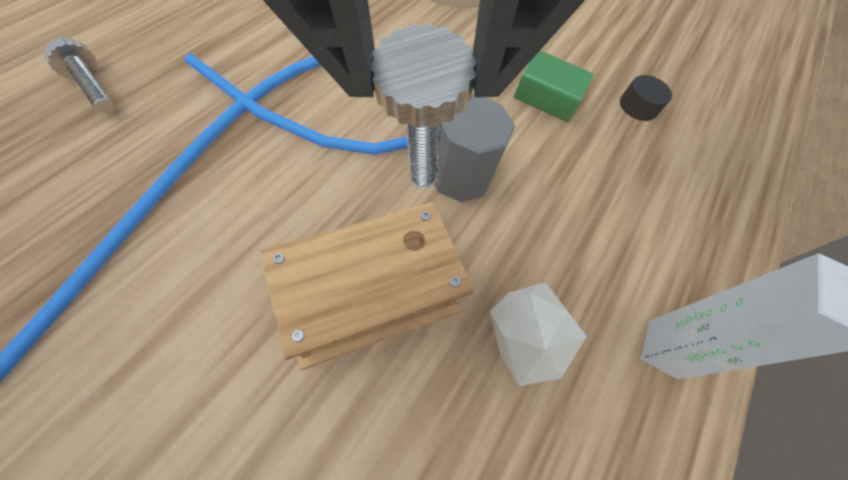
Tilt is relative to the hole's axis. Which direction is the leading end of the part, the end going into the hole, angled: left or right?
right

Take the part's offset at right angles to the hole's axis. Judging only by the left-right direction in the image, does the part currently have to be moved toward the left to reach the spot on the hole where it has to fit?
No

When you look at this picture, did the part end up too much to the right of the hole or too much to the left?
left

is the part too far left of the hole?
yes

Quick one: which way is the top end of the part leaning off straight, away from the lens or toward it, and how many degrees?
Toward the lens, 9°

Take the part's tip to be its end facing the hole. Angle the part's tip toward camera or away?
toward
